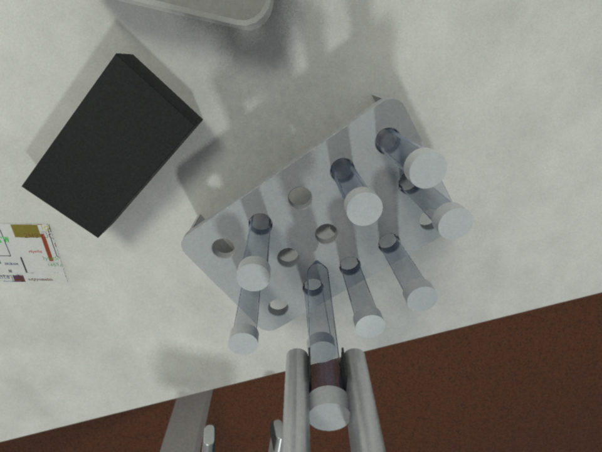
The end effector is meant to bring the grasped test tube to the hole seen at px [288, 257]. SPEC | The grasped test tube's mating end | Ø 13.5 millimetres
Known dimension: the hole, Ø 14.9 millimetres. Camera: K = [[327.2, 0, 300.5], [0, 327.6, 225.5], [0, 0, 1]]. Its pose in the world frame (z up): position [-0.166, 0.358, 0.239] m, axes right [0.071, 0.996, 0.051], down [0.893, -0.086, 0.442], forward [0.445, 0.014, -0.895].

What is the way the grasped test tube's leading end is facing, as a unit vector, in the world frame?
[0.00, 0.05, -1.00]

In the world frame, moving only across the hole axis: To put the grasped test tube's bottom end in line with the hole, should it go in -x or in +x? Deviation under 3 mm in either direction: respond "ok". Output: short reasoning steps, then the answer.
Move right ≈ -18.9 mm, along [-0.02, 1.00, 0.00]
Move away from the camera ≈ -1.0 mm, along [1.00, 0.02, 0.00]
x: -18.9 × -0.02 + -1.0 × 1.0 = -0.6 mm
Answer: ok

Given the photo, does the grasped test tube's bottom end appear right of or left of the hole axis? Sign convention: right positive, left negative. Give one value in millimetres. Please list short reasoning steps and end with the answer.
Leading end at (316, 262), hole at (288, 257)
Gap along the axis ≈ 7.6 mm
Pushed straight in, it lands at (315, 256)
Its miss has a component of 27.6 px right
Scale that way ≈ 1.46 px/mm
Offset = 27.6 / 1.46 = 18.9 mm
Answer: 18.9

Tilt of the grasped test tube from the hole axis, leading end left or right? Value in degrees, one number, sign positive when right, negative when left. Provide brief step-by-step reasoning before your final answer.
Leading end at (316, 262)
50 mm back along its center line: (321, 313)
If it were straight, that would be at (325, 313)
The difference has a component of 4.8 px left
At about 1.89 px/mm, that's 4.8 / 1.89 = 2.5 mm
Its rear end leans asin(2.5 / 50) = 3° that way, so its leading end points right
Answer: 3

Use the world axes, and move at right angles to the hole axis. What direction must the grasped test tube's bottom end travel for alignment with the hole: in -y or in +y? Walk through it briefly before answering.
Move right ≈ -18.9 mm, along [-0.02, 1.00, 0.00]
Move away from the camera ≈ -1.0 mm, along [1.00, 0.02, 0.00]
y: -18.9 × 1.0 + -1.0 × 0.02 = -18.9 mm
Answer: -y
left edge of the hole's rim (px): (277, 258)
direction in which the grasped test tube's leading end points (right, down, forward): [0.00, -0.44, 0.90]
